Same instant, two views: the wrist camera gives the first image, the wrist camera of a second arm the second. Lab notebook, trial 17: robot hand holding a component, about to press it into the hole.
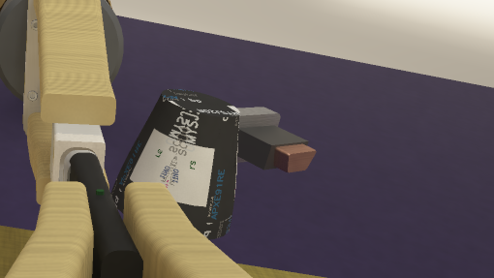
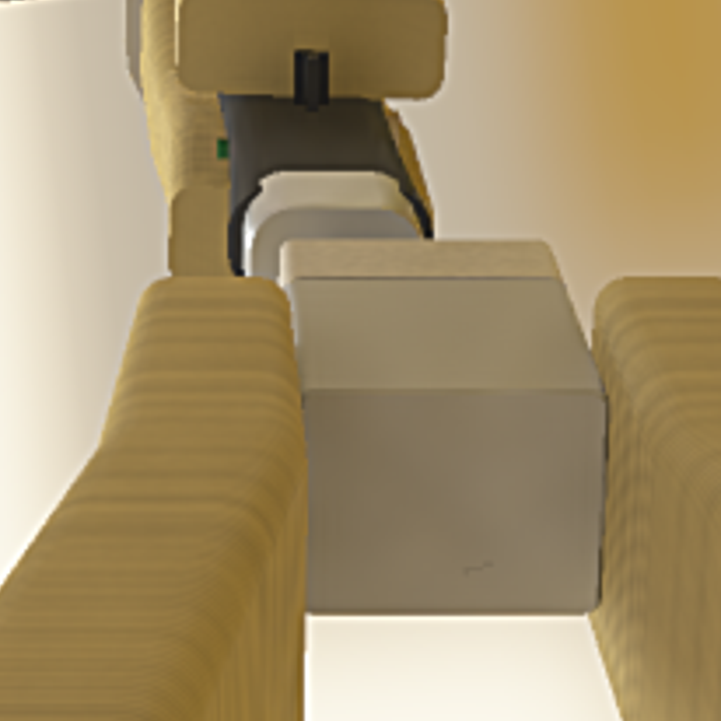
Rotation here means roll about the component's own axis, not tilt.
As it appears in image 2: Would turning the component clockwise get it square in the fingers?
yes
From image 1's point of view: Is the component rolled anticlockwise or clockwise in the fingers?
clockwise
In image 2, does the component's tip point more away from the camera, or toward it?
toward
